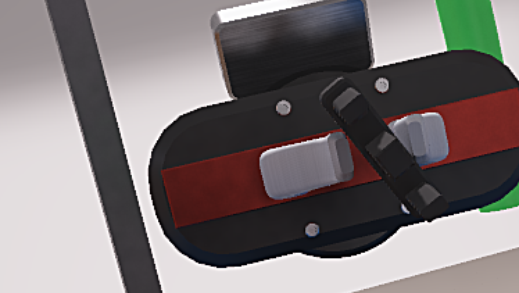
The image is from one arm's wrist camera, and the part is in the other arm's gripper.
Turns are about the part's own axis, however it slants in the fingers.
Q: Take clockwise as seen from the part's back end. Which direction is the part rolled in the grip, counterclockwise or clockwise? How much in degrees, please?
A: Clockwise, 28°
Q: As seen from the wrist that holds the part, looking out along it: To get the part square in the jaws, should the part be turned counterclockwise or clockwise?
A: Counterclockwise
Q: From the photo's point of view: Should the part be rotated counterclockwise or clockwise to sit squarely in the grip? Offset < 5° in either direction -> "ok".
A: Clockwise
